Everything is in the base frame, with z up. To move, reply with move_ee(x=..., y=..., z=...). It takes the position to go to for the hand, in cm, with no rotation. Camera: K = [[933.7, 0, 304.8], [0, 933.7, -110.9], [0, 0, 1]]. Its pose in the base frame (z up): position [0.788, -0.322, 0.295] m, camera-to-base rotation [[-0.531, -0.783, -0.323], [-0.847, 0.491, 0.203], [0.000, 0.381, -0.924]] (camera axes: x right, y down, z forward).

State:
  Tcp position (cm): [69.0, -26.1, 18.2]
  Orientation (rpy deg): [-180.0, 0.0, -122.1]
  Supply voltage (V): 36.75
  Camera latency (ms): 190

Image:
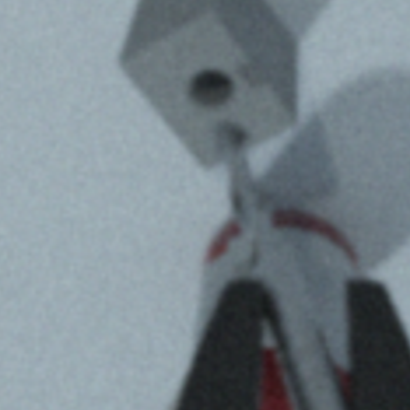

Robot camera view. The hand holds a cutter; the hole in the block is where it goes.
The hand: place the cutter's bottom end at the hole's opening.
move_ee(x=69.5, y=-26.0, z=17.4)
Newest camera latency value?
190 ms
